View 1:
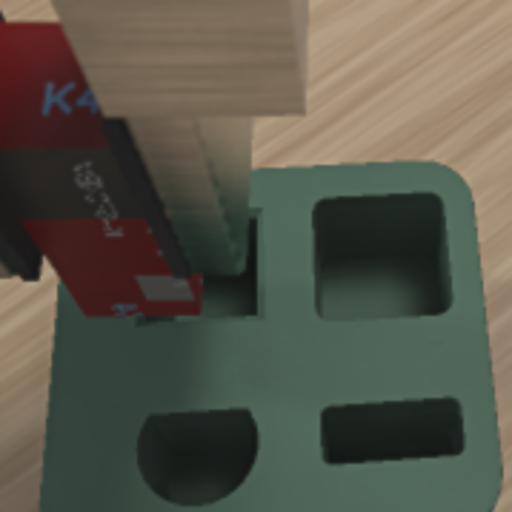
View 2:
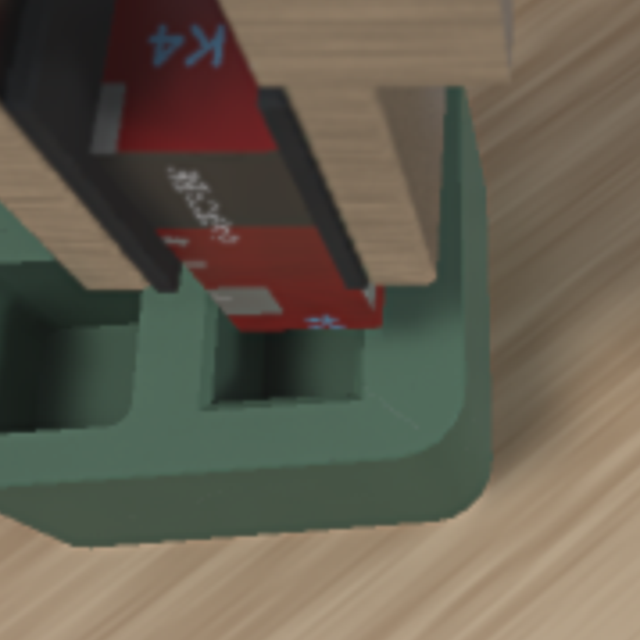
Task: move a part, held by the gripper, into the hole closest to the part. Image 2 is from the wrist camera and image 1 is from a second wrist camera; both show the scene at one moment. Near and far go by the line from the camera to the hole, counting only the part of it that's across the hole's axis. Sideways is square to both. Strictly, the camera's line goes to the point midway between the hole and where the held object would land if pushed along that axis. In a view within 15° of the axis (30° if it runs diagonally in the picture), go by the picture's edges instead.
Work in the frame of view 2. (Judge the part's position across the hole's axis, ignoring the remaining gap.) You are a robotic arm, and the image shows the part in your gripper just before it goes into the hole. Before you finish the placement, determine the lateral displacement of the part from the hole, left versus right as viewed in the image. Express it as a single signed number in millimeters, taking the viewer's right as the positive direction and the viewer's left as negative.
+5.8 mm

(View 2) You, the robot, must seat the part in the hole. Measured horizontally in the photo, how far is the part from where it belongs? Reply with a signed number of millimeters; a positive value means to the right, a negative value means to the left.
+5.8 mm

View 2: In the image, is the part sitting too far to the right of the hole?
Yes

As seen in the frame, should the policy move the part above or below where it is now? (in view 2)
Below

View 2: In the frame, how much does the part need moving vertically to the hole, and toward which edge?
4.7 mm, toward the bottom edge

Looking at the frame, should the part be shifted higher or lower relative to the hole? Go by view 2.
Lower

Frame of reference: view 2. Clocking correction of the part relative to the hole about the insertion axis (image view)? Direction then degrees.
CCW 3 deg

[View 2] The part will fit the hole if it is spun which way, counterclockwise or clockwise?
counterclockwise

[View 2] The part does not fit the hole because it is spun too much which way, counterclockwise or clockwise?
clockwise
